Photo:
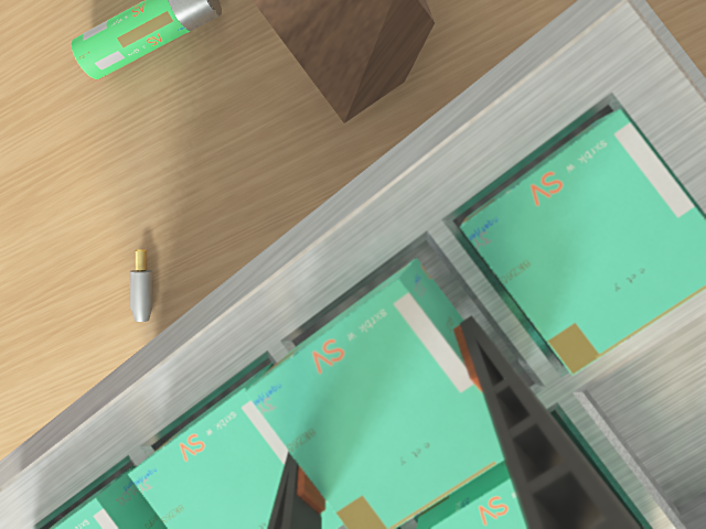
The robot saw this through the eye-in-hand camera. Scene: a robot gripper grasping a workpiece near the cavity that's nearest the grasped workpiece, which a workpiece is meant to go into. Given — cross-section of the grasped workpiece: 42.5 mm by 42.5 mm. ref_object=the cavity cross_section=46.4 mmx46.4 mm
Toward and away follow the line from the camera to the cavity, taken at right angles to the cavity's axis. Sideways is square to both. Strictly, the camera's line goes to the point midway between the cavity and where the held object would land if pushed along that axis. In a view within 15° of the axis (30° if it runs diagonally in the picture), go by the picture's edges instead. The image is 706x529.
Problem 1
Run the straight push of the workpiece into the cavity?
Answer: No. Shift the workpiece 2 mm nearer to the camera. Then push it straight in.
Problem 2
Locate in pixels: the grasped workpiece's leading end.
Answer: [400, 371]
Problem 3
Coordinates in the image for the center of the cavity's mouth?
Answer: [408, 363]
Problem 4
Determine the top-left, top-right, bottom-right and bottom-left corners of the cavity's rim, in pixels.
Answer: [289, 342], [425, 240], [535, 385], [392, 479]
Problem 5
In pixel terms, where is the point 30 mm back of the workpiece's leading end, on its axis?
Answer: [383, 410]
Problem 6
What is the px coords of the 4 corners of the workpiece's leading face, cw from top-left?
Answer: [289, 351], [416, 257], [519, 392], [385, 480]
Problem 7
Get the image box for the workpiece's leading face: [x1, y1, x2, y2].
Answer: [289, 257, 519, 480]
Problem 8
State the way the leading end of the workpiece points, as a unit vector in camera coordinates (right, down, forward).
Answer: [0.20, -0.13, 0.97]
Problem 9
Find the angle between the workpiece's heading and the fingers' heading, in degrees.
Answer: 21 deg
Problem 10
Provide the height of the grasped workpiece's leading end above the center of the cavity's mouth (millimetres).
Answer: 4 mm
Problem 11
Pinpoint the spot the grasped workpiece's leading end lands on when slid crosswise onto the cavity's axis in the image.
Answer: [406, 367]
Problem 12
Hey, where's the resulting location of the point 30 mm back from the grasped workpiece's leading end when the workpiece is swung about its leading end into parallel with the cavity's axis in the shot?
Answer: [383, 410]
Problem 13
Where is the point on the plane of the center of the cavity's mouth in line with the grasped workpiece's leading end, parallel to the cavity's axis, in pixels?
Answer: [402, 367]
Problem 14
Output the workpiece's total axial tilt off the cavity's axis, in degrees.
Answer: 0 deg
